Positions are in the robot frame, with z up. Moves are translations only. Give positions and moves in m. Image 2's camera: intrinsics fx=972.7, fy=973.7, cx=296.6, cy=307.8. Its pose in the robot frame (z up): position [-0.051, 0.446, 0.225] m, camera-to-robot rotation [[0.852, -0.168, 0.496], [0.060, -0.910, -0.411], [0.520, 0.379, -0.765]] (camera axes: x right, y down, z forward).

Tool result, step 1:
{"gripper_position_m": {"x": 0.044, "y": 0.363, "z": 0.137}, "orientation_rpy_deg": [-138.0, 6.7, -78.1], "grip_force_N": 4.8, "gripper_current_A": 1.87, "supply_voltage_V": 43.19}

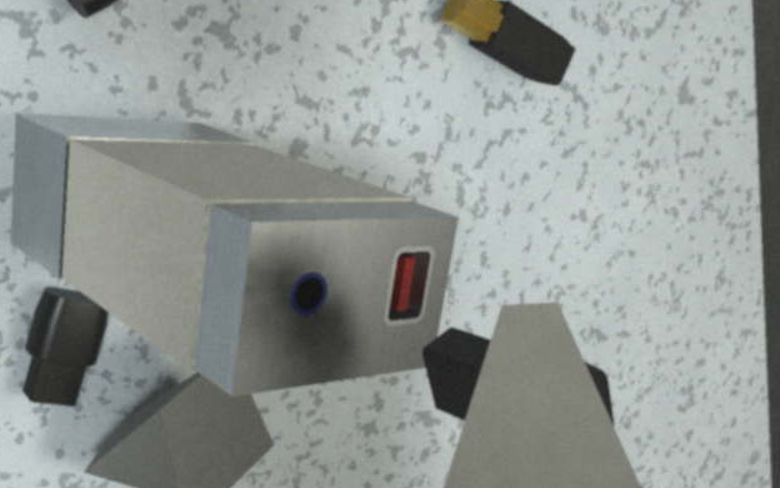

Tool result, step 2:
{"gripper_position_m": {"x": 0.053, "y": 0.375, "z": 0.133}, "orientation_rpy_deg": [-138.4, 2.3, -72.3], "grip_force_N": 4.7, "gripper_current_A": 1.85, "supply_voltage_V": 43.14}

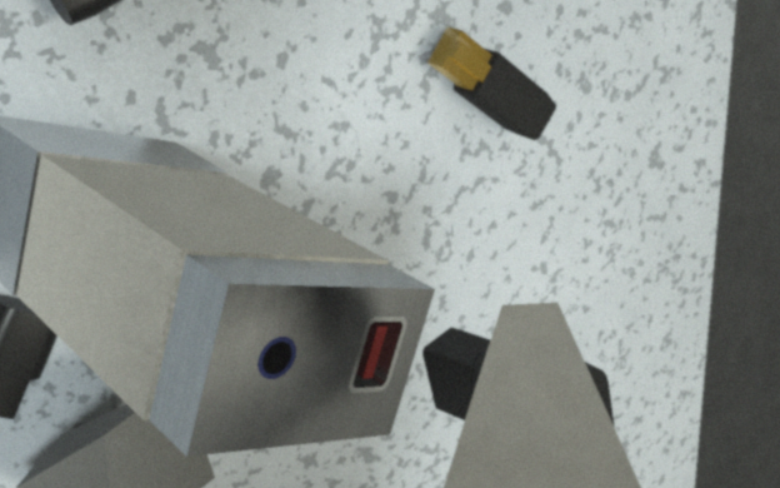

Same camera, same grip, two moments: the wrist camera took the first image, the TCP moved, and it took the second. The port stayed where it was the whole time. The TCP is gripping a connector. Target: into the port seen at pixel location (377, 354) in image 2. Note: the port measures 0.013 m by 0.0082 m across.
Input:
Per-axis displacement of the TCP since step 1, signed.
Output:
{"x": 0.009, "y": 0.012, "z": -0.004}
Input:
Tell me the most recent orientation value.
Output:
[-138.4, 2.3, -72.3]
